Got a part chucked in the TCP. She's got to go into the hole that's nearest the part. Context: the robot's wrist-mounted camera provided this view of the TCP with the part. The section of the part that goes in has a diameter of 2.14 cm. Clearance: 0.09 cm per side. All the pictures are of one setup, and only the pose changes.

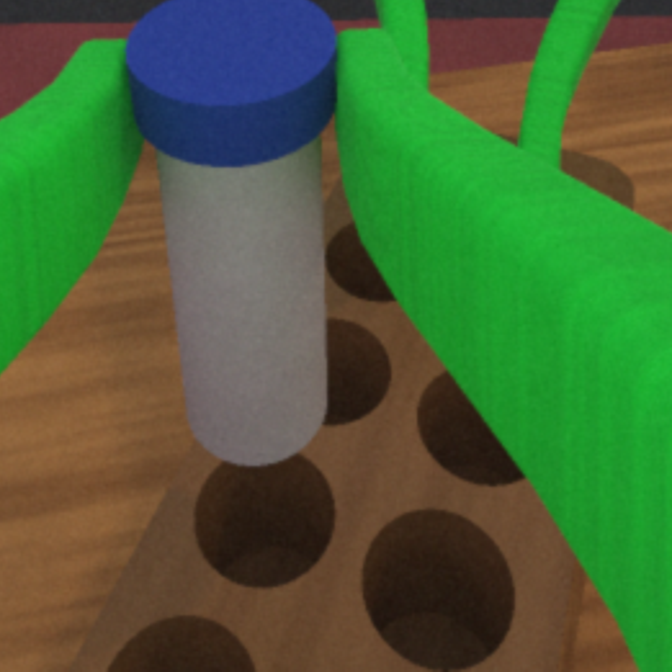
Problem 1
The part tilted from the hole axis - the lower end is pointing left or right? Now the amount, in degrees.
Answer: 0°
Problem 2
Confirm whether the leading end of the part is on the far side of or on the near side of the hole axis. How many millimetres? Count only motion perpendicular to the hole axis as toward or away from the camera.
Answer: 0 mm
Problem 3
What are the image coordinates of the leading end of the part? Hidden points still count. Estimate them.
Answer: [257, 402]
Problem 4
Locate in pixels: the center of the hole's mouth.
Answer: [264, 512]
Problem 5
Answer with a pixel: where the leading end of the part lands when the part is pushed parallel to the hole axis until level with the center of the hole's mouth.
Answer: [264, 512]

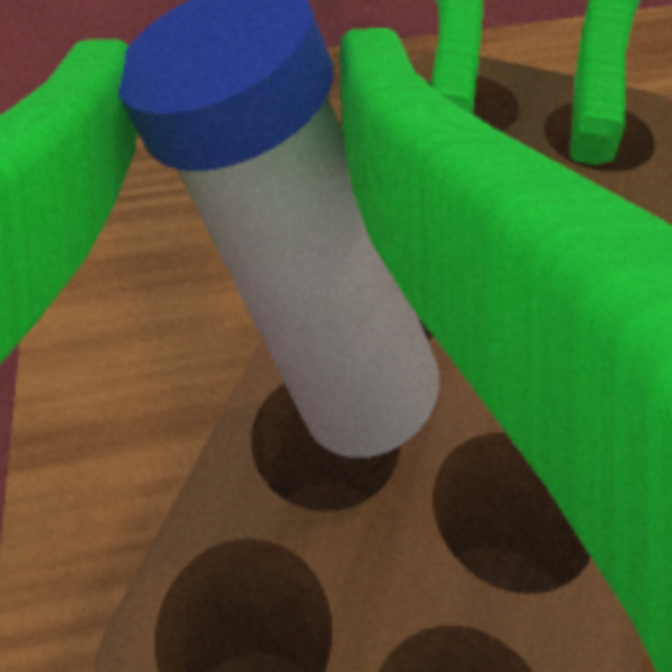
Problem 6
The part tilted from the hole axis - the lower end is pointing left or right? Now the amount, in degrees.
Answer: 17° right
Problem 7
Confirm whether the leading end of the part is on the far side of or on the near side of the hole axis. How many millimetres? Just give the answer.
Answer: 0 mm
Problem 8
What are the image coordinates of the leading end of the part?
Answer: [371, 392]
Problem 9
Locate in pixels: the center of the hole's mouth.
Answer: [325, 436]
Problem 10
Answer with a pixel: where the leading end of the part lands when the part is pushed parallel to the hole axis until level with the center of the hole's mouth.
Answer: [371, 437]

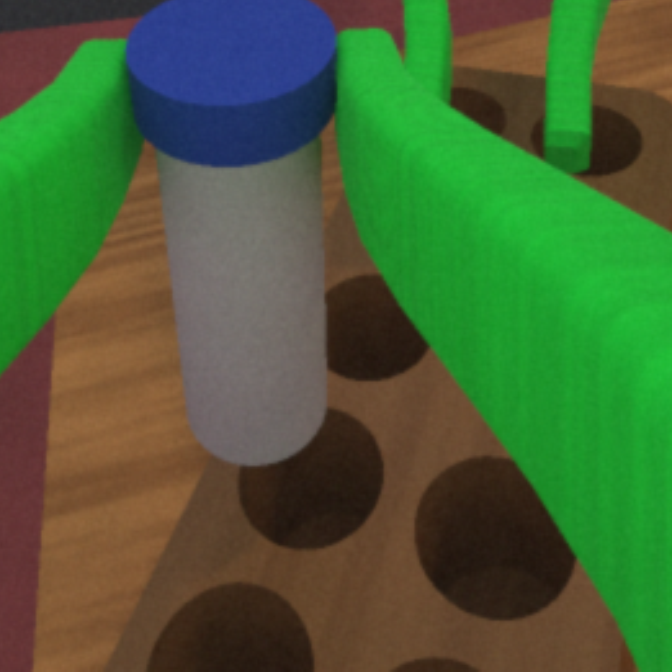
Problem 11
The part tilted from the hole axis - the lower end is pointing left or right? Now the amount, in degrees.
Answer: 7° left
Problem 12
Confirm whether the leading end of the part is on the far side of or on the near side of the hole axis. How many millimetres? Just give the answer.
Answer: 2 mm to the far side
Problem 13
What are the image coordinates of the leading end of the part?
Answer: [257, 402]
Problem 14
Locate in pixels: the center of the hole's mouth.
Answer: [310, 473]
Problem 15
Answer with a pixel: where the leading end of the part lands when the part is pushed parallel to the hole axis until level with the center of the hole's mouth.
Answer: [274, 470]

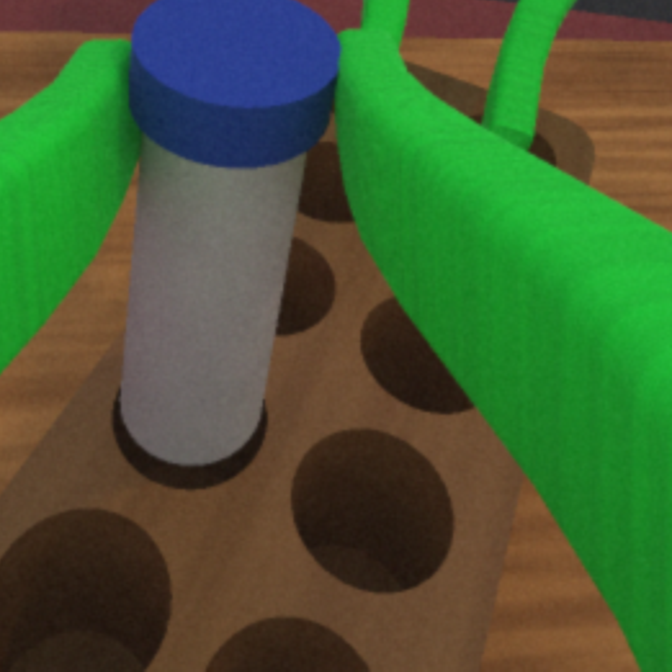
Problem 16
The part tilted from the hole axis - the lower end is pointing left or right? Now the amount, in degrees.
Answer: 0°
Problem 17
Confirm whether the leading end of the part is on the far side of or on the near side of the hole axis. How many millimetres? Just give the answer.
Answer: 2 mm to the far side
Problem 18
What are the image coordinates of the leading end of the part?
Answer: [191, 401]
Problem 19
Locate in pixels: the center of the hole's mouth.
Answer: [190, 413]
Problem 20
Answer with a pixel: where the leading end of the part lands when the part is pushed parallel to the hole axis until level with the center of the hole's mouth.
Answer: [191, 402]

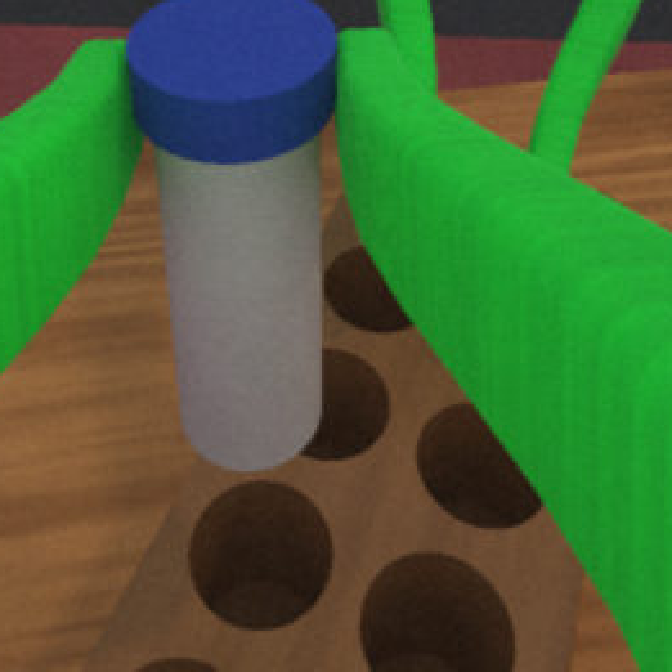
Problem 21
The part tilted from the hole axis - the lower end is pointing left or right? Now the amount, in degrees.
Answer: 2° right
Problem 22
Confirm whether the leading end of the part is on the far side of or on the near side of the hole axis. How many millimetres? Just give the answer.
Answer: 4 mm to the far side
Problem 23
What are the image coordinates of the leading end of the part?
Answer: [251, 408]
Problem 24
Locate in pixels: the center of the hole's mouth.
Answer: [261, 550]
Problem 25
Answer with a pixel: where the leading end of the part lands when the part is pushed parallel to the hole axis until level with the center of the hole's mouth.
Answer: [252, 527]

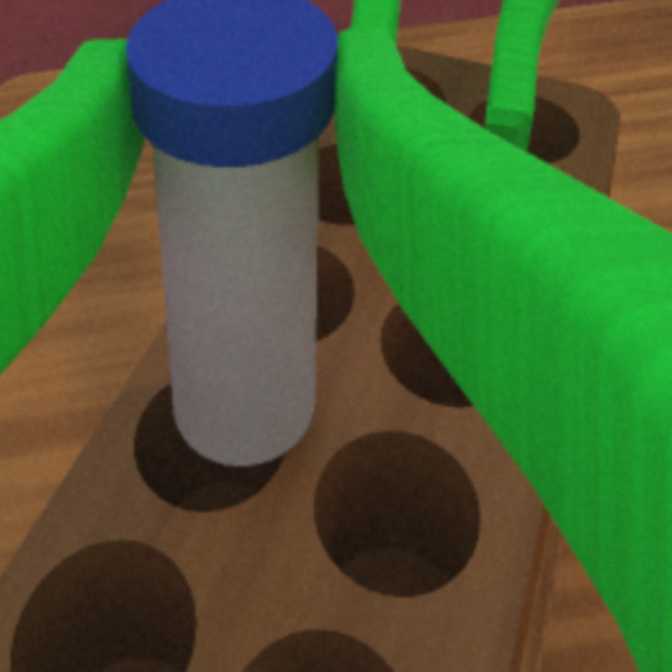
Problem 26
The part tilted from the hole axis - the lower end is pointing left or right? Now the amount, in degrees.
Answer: 2° left
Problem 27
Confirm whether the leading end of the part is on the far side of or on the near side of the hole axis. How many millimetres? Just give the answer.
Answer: 2 mm to the far side
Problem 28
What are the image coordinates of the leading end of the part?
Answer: [244, 402]
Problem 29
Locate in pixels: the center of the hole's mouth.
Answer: [211, 434]
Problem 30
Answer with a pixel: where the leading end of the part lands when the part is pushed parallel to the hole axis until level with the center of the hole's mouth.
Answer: [245, 416]

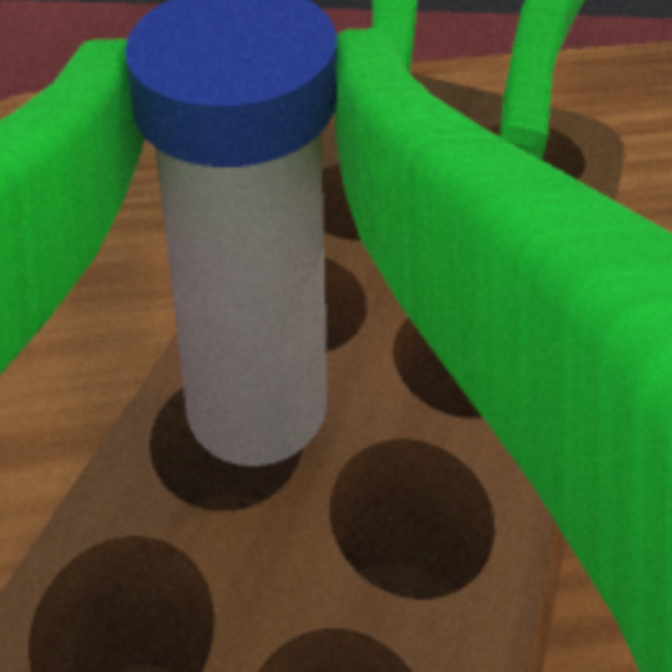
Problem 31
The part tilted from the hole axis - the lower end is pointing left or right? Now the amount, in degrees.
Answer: 3° right
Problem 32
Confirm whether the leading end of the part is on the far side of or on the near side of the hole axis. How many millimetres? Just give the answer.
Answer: 2 mm to the far side
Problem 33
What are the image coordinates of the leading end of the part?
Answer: [257, 402]
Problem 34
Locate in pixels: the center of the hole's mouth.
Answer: [226, 437]
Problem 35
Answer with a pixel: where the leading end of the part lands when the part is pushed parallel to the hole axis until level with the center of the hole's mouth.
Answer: [256, 424]

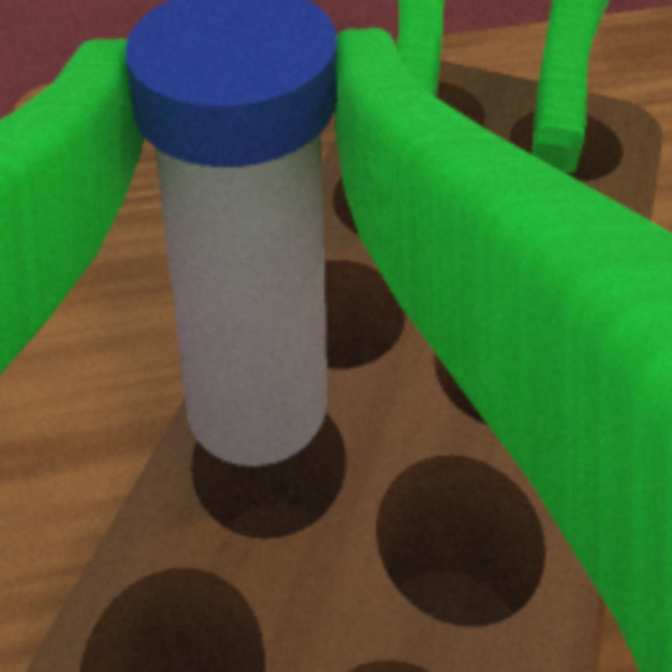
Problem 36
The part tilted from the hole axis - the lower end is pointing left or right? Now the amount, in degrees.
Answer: 0°
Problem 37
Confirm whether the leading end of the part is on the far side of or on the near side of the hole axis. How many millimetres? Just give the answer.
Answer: 5 mm to the far side
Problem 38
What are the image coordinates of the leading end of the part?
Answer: [257, 402]
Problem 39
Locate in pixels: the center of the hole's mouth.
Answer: [268, 459]
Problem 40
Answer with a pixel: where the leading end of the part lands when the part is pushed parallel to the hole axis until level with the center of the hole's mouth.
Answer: [258, 427]
